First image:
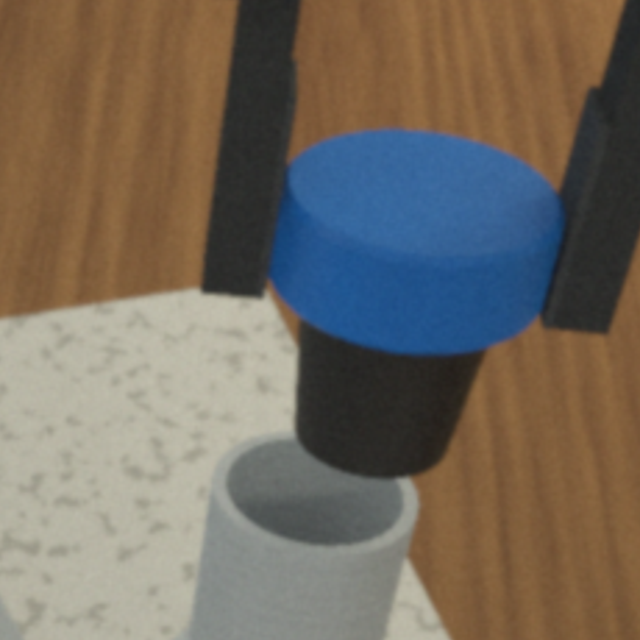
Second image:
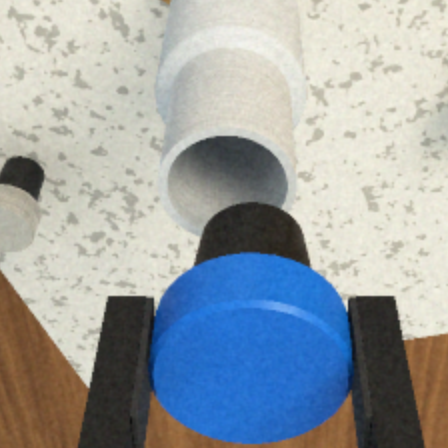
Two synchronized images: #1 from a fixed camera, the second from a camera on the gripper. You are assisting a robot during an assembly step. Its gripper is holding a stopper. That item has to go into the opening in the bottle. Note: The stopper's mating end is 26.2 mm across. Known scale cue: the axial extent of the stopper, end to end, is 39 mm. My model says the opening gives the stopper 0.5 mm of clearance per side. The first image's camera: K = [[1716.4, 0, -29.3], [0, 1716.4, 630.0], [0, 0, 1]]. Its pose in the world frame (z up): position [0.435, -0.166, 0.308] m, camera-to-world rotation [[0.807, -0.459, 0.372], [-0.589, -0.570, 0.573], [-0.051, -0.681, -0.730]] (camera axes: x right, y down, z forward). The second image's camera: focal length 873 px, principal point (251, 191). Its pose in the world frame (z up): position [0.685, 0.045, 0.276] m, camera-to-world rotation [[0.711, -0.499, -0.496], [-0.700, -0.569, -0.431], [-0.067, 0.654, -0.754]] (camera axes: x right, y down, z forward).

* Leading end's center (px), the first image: (370, 433)
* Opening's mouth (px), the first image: (314, 490)
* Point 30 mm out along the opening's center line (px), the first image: (349, 320)
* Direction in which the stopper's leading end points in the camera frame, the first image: [-0.02, 0.75, 0.67]
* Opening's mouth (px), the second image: (227, 187)
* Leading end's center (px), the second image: (252, 244)
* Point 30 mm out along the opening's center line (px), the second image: (223, 274)
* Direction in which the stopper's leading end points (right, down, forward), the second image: [0.01, -0.58, 0.82]
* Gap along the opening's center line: 14.6 mm
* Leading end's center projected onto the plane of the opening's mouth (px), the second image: (252, 204)
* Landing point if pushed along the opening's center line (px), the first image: (352, 513)

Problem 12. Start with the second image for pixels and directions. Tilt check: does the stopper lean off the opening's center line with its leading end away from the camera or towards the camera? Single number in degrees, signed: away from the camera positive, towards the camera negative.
0

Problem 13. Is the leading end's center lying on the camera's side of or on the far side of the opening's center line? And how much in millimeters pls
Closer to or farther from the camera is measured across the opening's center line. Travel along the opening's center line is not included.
4.6 mm to the far side

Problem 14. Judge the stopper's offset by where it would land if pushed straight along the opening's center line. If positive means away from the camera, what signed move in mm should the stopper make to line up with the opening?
-4.6 mm

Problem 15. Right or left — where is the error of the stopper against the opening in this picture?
Right

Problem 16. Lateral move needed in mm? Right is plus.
-5.8 mm
